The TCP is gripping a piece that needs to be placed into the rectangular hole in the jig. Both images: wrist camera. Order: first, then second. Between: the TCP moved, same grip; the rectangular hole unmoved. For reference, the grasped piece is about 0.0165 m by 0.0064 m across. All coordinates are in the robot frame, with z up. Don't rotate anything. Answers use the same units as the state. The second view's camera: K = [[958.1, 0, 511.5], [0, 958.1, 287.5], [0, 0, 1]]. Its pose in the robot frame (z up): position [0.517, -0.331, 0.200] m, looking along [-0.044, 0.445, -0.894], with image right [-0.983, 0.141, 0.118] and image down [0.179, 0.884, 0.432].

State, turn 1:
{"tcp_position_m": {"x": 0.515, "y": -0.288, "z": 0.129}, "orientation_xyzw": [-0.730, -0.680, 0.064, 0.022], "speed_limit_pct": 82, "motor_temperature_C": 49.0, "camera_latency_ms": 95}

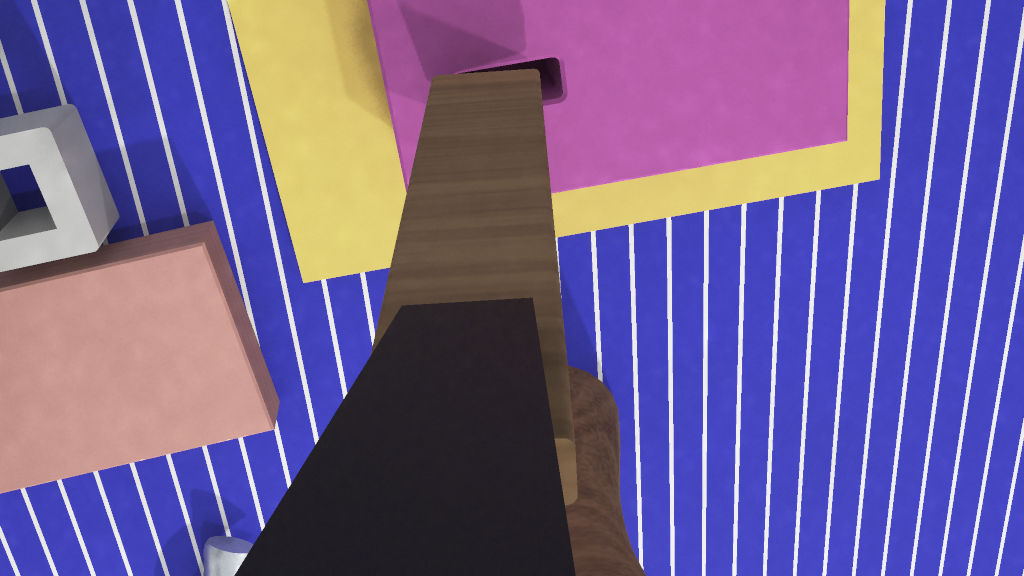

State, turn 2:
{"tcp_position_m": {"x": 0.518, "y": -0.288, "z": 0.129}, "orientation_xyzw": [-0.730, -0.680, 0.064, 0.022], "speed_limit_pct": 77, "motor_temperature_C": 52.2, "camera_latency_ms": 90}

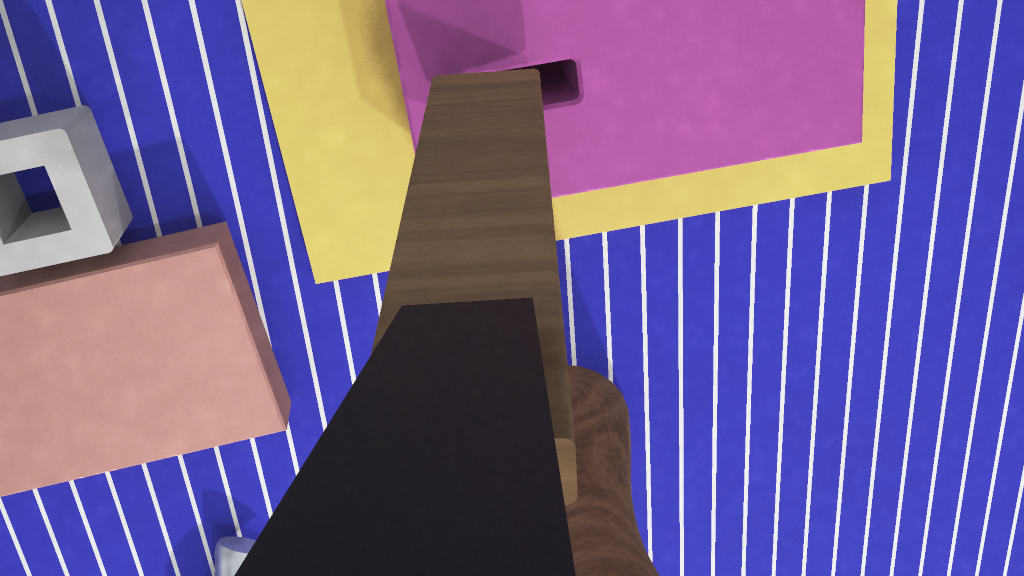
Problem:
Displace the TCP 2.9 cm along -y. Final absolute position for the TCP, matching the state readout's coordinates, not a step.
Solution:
{"x": 0.518, "y": -0.317, "z": 0.129}

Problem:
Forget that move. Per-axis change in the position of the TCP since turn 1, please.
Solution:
{"x": 0.003, "y": 0.000, "z": 0.000}
